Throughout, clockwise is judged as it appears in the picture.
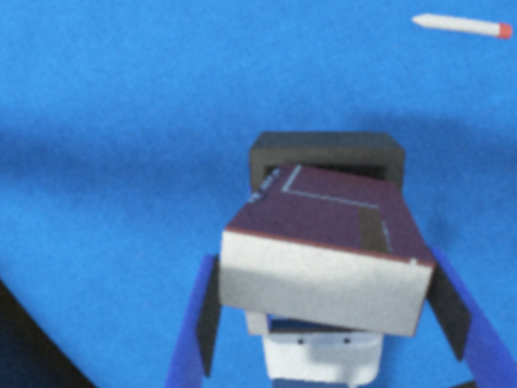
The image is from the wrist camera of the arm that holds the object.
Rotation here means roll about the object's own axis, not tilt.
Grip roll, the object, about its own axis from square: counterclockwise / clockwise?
Clockwise
